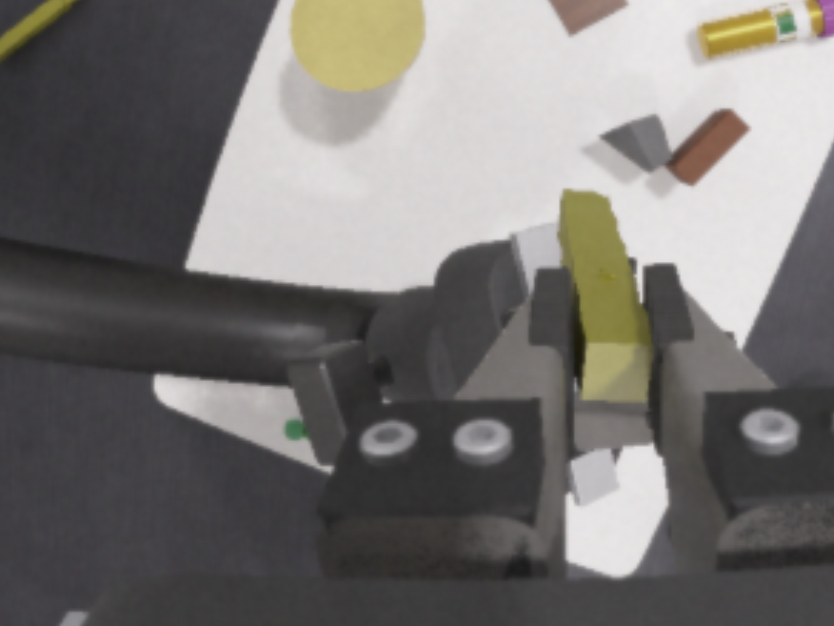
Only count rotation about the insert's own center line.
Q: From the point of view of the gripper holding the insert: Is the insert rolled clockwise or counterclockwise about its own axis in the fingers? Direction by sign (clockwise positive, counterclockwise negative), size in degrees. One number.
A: 7.4
